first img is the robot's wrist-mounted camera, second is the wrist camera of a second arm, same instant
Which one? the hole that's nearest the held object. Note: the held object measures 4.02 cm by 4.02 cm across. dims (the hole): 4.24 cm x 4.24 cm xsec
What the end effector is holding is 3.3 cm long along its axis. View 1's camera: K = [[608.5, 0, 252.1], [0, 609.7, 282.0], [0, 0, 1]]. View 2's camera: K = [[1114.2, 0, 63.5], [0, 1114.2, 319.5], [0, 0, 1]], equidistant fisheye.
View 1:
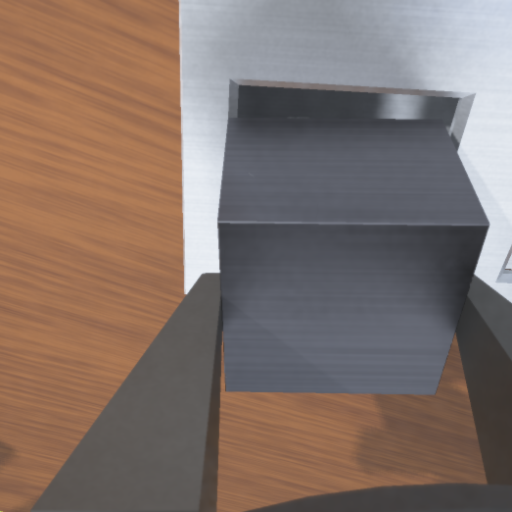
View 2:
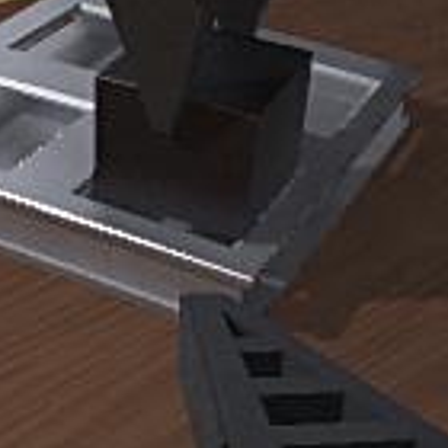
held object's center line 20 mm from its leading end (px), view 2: [204, 110]
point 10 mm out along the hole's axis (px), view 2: [194, 145]

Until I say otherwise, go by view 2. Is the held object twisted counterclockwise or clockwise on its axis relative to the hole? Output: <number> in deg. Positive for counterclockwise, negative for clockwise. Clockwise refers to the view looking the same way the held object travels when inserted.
3

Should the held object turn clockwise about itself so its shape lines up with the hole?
yes
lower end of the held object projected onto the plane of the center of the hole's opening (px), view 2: [198, 185]
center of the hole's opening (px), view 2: [192, 179]
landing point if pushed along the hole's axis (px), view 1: [325, 201]
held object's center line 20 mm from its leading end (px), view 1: [333, 268]
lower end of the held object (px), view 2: [199, 179]
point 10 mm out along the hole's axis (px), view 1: [340, 219]

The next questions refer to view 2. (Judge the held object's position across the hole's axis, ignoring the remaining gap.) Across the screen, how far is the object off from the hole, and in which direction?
1.8 mm to the right

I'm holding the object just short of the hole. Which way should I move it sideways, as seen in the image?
Left.

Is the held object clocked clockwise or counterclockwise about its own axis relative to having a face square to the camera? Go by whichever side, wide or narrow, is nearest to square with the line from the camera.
clockwise

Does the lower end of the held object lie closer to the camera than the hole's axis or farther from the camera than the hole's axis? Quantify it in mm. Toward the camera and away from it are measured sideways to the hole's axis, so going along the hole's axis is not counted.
2.7 mm closer

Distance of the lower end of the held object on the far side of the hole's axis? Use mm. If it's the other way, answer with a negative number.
-2.7
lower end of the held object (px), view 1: [326, 206]

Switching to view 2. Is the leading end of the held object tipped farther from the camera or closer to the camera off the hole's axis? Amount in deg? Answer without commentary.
1° farther
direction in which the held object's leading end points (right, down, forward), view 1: [0.02, -0.67, 0.75]
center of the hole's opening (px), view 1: [335, 191]

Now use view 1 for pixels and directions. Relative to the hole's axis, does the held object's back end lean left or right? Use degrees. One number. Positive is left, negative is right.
1
